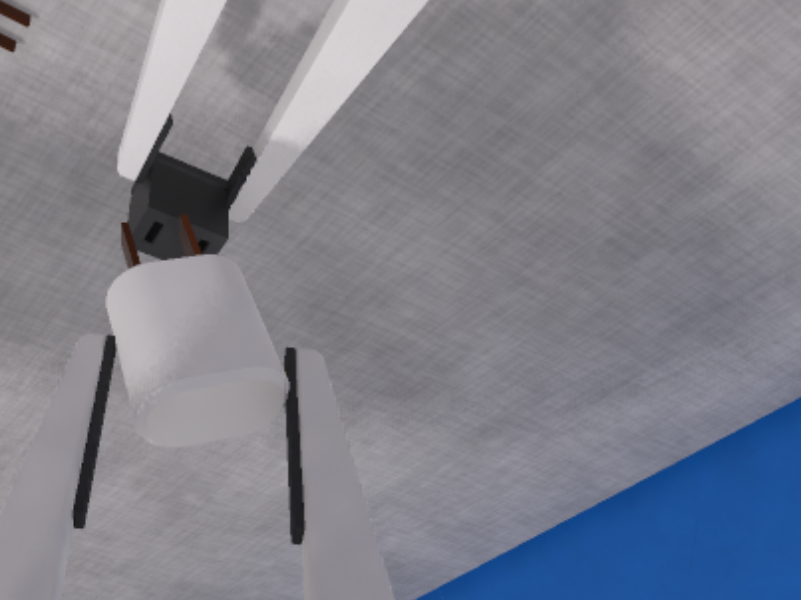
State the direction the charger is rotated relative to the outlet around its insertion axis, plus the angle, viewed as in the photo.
counterclockwise, 24°

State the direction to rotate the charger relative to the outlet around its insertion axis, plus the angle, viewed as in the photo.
clockwise, 24°

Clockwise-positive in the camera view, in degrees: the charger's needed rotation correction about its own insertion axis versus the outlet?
24°

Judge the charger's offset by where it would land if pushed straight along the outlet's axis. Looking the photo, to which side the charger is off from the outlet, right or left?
Left

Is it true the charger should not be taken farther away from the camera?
No

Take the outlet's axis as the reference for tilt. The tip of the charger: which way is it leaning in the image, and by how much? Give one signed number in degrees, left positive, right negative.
15°
